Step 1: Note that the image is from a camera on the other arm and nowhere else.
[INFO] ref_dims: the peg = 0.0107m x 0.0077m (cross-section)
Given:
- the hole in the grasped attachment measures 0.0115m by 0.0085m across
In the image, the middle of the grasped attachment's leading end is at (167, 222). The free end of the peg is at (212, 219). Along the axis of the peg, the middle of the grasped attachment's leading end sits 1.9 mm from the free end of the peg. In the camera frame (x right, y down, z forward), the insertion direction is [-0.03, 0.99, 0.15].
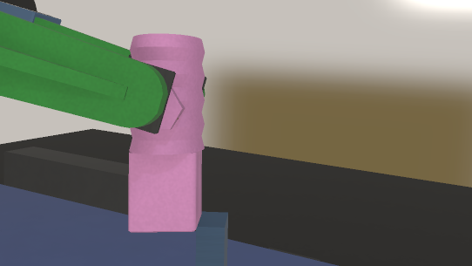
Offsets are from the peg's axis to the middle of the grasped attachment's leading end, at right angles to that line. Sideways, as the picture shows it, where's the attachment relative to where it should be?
Too far left

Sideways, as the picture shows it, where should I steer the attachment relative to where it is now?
Further right

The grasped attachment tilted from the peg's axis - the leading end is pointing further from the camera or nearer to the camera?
nearer

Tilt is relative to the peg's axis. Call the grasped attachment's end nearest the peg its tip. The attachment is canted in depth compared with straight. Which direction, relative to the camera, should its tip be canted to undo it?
Away from the camera

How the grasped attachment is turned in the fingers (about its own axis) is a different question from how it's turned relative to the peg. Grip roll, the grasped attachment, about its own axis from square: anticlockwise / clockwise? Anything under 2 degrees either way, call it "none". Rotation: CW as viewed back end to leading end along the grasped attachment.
anticlockwise

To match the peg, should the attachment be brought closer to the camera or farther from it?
Farther

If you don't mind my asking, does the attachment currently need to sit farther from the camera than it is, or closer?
farther

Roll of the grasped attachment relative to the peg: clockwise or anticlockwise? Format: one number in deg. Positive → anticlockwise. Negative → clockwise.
3

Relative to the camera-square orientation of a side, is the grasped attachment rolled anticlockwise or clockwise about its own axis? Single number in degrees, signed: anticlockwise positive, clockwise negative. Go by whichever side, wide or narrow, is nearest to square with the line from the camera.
-8
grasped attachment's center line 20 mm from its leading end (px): (167, 146)
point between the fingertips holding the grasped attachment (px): (184, 102)
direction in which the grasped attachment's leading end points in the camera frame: [0.00, 1.00, -0.01]
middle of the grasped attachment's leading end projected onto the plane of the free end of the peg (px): (167, 229)
